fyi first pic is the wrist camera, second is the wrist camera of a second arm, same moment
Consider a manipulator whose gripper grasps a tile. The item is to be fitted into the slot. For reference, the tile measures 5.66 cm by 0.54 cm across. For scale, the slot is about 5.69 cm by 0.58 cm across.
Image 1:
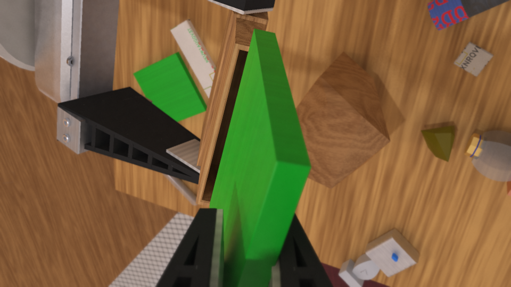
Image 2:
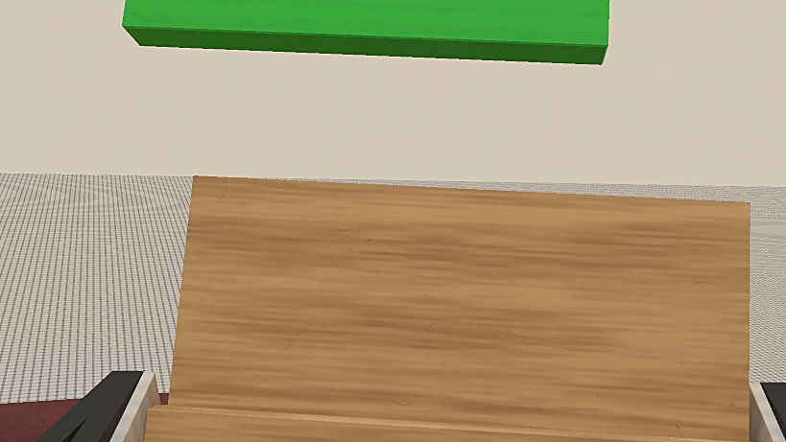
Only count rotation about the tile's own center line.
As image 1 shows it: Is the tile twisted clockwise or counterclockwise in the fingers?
Clockwise

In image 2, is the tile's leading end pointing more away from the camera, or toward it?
Toward
